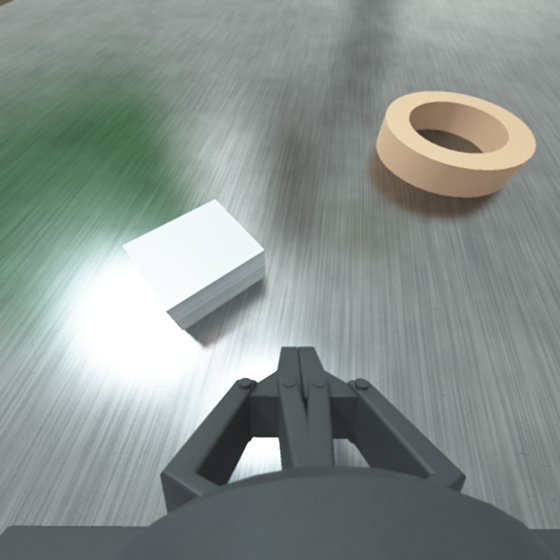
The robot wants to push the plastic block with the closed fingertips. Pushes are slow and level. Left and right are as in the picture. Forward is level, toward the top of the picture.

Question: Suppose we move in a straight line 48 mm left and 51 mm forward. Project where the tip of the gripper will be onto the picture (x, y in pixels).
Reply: (207, 270)

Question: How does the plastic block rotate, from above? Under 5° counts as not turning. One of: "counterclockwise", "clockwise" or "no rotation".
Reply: no rotation
